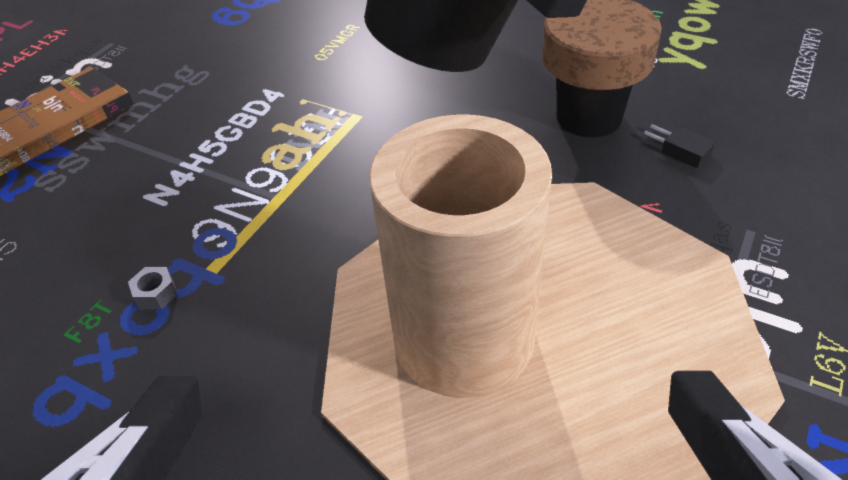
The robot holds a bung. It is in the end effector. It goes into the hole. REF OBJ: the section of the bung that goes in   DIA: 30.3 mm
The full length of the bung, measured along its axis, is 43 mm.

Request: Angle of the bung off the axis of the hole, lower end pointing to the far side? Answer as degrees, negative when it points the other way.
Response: -3

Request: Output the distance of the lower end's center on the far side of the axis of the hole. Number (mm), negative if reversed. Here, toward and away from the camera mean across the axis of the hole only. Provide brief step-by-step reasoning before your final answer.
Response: Lower end at (426, 34), hole at (459, 169)
Gap along the axis ≈ 33.2 mm
Pushed straight in, it lands at (433, 157)
Its miss has a component of 13.2 px to the far side
Scale that way ≈ 2.74 px/mm
Offset = 13.2 / 2.74 = 4.8 mm
Answer: 4.8

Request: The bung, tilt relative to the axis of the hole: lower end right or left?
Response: Left

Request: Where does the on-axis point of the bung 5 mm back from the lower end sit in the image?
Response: (434, 12)

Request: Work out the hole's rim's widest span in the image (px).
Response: 130 px

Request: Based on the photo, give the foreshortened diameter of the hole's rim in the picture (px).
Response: 87 px

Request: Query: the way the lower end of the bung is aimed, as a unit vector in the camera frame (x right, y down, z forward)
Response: [-0.32, 0.69, 0.65]

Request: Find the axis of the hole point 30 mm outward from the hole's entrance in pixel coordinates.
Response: (457, 59)
